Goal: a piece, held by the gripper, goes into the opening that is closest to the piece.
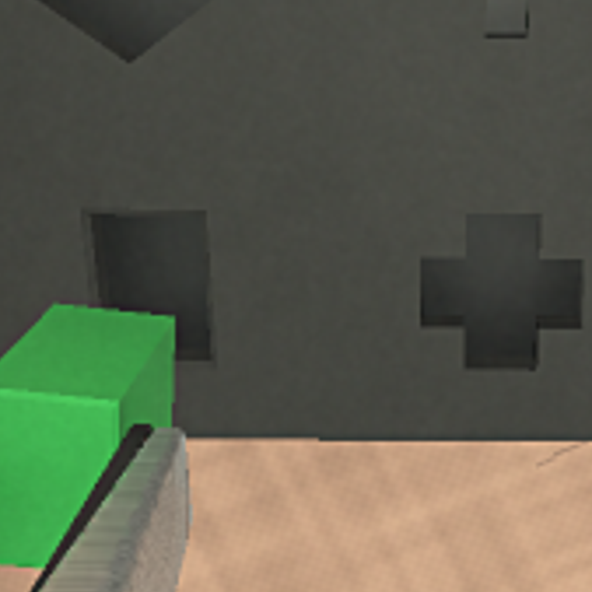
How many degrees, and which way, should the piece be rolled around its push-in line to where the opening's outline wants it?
6.5° counterclockwise.
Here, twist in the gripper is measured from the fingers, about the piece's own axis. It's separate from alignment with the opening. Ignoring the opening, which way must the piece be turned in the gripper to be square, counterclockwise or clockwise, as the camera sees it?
It must be turned counterclockwise in the gripper.
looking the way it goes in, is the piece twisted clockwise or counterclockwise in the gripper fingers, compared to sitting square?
clockwise
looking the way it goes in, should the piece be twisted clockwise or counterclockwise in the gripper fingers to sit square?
counterclockwise
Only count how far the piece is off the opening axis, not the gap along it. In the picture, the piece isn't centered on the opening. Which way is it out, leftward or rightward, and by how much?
Rightward, 0.8 mm
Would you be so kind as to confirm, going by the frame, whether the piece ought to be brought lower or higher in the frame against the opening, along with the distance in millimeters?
Higher, 4.6 mm
